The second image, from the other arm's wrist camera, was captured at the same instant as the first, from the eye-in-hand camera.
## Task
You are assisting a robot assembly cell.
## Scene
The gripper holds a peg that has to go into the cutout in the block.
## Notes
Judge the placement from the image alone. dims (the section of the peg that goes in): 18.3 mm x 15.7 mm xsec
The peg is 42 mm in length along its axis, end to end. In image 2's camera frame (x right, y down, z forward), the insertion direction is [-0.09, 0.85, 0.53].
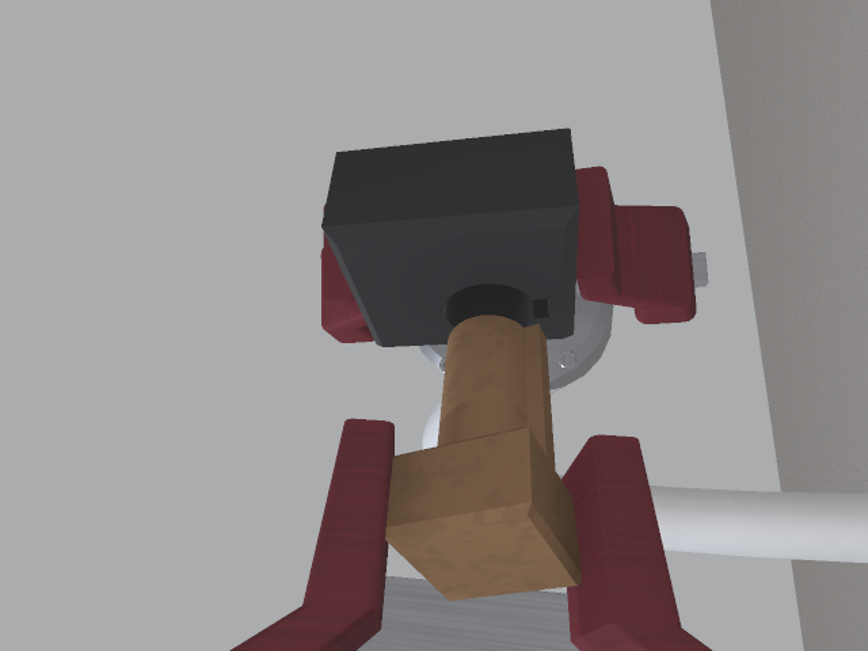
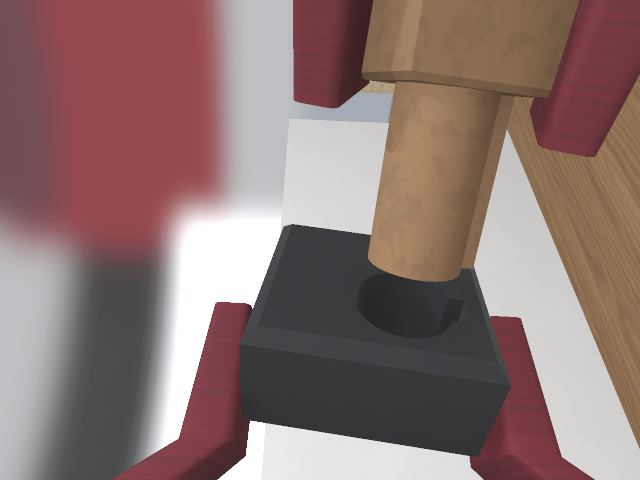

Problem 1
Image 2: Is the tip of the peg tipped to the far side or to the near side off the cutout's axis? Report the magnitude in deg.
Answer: 13° to the near side
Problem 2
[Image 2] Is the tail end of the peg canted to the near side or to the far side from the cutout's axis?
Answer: Far side
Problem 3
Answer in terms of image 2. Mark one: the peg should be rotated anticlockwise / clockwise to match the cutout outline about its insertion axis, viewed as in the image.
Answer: clockwise
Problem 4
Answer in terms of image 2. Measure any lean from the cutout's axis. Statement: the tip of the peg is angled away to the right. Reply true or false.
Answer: true
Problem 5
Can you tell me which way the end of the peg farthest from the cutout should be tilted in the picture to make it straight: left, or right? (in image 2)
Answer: Right
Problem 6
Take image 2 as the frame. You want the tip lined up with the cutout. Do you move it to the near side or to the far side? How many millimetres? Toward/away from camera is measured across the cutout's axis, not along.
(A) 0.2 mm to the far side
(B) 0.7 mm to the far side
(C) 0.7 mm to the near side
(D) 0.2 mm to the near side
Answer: C
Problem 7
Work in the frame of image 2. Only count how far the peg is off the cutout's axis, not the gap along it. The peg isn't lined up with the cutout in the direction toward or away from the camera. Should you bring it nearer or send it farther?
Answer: Nearer
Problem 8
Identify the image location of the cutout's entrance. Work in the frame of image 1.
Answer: [489, 311]
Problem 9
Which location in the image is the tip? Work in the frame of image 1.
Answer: [489, 346]
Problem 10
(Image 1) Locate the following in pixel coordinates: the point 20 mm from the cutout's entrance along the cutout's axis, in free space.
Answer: [489, 404]
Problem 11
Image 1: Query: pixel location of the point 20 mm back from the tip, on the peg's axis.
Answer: [487, 433]
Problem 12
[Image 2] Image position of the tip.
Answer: [413, 262]
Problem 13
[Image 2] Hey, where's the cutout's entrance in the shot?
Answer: [403, 302]
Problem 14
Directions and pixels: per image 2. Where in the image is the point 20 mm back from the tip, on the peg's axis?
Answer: [436, 145]
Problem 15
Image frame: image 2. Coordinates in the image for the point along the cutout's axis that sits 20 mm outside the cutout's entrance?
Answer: [428, 204]
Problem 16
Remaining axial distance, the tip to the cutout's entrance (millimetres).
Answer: 8.4 mm
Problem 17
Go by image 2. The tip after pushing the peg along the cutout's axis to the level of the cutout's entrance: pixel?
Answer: [403, 300]
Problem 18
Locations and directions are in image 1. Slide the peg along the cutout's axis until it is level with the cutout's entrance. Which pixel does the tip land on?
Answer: [489, 309]
